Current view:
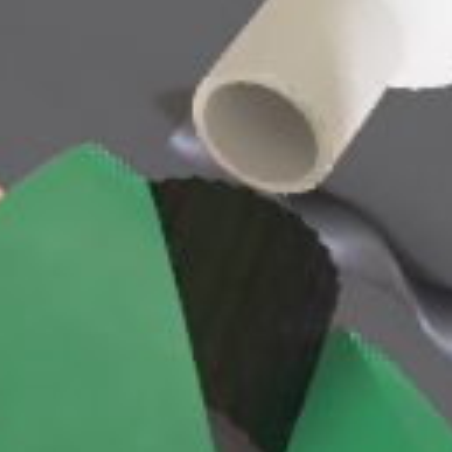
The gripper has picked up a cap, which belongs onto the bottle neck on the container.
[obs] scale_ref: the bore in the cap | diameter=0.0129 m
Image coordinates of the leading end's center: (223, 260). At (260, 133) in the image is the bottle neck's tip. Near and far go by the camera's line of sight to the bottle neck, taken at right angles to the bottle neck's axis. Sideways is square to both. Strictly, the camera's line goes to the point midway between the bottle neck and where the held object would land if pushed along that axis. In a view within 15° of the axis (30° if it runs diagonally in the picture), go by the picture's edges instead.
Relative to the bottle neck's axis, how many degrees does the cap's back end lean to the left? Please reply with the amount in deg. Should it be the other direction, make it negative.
-12
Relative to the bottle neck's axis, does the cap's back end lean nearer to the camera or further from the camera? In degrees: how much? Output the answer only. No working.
further, 1 degree
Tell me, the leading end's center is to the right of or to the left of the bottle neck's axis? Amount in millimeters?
right, 3 mm
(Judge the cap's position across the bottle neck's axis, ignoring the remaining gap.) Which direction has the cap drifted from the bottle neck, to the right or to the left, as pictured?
It has drifted to the right.
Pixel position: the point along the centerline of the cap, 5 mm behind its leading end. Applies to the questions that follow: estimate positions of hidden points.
(203, 311)
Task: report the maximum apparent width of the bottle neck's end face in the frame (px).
155 px
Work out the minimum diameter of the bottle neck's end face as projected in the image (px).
105 px
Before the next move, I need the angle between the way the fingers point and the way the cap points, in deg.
38 degrees
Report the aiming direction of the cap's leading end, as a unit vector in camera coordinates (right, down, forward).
[0.29, -0.68, 0.68]
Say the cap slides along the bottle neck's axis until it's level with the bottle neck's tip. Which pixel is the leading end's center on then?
(292, 162)
